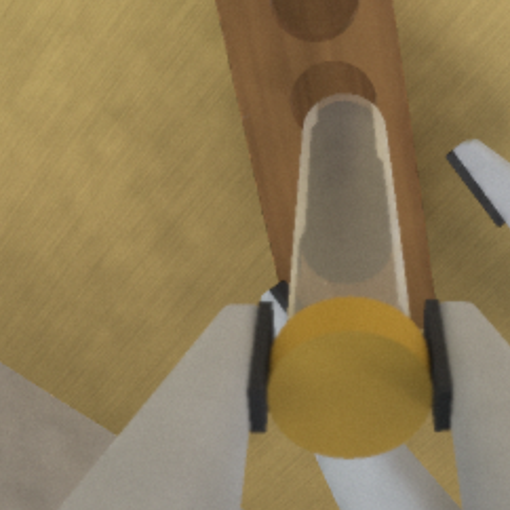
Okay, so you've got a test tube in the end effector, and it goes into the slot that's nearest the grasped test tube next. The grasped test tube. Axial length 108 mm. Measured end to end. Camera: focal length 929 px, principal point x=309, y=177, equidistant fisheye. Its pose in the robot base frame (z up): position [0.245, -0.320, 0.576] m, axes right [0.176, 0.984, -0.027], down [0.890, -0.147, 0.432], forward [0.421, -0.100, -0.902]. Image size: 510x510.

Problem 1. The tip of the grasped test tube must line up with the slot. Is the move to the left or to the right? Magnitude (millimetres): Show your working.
Tip at x=344, y=131, slot at x=333, y=101
Gap along the axis ≈ 24.1 mm
Pushed straight in, it lands at x=343, y=98
Its miss has a component of 10.5 px to the right
Scale that way ≈ 3.56 px/mm
Offset = 10.5 / 3.56 = 2.9 mm
So: 2.9 mm left
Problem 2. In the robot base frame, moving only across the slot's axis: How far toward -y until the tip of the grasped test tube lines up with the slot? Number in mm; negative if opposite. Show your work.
Move to the right ≈ -3.0 mm, along [0.16, 0.99, 0.00]
Move away from the viewer ≈ 1.1 mm, along [0.99, -0.16, 0.00]
y: -3.0 × 0.99 + 1.1 × -0.16 = -3.1 mm
So: 3.1
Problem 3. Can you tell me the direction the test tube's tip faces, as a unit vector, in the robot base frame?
[0.01, 0.00, -1.00]
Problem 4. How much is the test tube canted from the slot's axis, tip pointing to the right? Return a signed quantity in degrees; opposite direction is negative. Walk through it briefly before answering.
Tip at x=344, y=131
50 mm back along its center line: x=346, y=222
If it were straight, that would be at x=345, y=224
The difference has a component of 0.5 px to the right
At about 4.81 px/mm, that's 0.5 / 4.81 = 0.1 mm
Its tail end leans asin(0.1 / 50) = 0° that way
So: 0
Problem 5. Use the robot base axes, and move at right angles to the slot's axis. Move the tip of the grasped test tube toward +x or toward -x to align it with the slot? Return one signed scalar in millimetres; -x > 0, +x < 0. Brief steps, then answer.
Move to the right ≈ -3.0 mm, along [0.16, 0.99, 0.00]
Move away from the viewer ≈ 1.1 mm, along [0.99, -0.16, 0.00]
x: -3.0 × 0.16 + 1.1 × 0.99 = 0.6 mm
So: -0.6
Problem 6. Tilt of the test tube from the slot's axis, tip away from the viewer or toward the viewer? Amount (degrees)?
0°
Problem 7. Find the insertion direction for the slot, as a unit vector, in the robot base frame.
[0.00, 0.00, -1.00]
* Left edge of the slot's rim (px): x=290, y=102
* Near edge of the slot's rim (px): x=332, y=60
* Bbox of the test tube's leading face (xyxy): [307, 96, 381, 165]
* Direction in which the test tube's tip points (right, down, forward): [0.02, -0.42, 0.91]
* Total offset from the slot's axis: 3.2 mm
